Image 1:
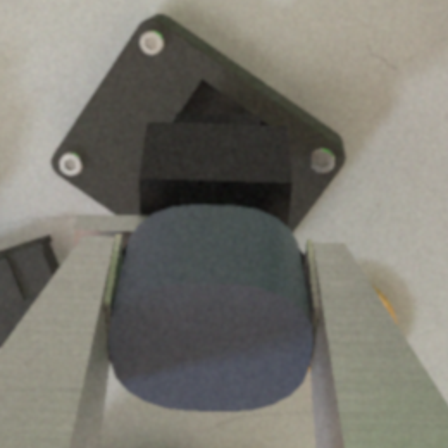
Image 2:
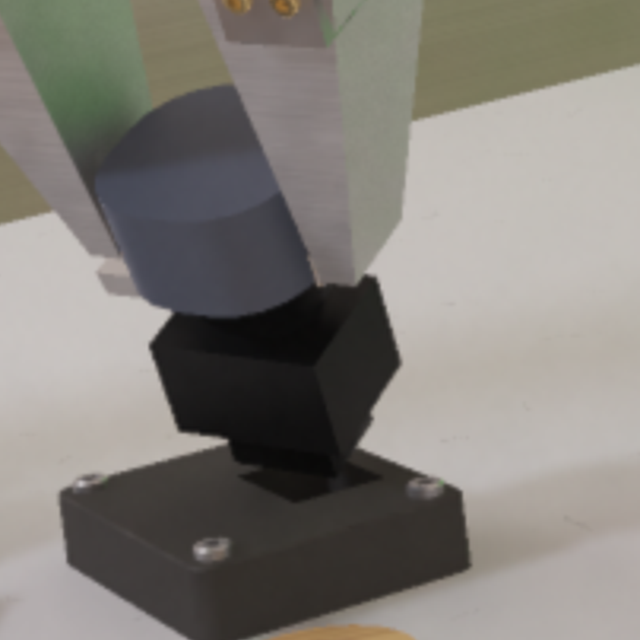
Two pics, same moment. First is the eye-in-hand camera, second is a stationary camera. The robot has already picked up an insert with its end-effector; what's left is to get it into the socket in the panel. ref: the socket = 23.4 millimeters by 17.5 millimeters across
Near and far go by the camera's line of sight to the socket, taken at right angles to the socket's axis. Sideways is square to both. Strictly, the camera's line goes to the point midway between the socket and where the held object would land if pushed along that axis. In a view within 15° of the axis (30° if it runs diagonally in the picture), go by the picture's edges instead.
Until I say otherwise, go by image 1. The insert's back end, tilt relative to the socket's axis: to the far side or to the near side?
Far side
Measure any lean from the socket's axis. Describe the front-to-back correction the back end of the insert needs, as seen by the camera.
Leaning toward the camera
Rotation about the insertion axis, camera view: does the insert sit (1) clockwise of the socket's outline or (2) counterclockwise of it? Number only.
2
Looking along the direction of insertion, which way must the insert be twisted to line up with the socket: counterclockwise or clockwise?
clockwise
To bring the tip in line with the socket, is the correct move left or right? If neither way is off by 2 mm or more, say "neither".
neither
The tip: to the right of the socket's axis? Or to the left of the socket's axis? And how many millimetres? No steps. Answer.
0.5 mm left
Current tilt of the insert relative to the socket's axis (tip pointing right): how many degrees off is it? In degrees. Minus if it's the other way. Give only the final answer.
-14
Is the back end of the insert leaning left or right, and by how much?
Right, 14°
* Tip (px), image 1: [217, 135]
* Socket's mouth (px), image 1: [221, 131]
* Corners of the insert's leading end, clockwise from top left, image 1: [177, 112], [257, 115], [254, 158], [178, 156]
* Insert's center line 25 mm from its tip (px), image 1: [214, 206]
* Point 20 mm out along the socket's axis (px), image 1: [211, 153]
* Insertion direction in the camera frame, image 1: [0.10, -0.15, 0.98]
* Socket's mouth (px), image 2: [309, 476]
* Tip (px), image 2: [305, 444]
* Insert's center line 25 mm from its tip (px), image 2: [269, 331]
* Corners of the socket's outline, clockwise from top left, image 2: [236, 476], [323, 451], [385, 477], [295, 503]
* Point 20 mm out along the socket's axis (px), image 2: [295, 363]
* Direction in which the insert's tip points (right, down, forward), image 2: [0.22, 0.85, 0.47]
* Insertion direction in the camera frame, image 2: [0.12, 0.99, 0.08]
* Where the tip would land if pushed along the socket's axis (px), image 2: [309, 476]
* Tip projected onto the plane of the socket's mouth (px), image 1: [219, 130]
